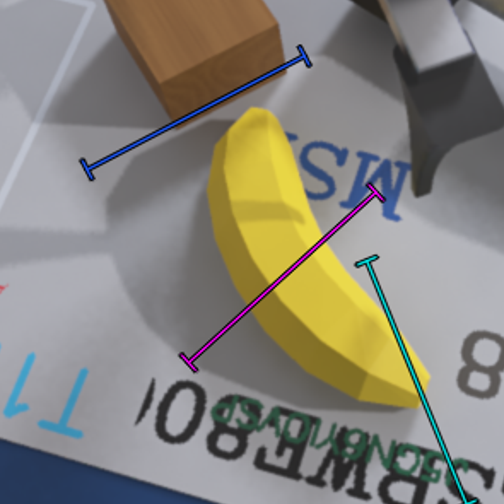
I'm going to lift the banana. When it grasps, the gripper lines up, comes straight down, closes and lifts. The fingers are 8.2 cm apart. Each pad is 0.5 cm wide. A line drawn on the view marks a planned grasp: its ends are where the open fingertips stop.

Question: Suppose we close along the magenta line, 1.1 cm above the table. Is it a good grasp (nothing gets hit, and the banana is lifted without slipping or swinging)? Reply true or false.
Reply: true
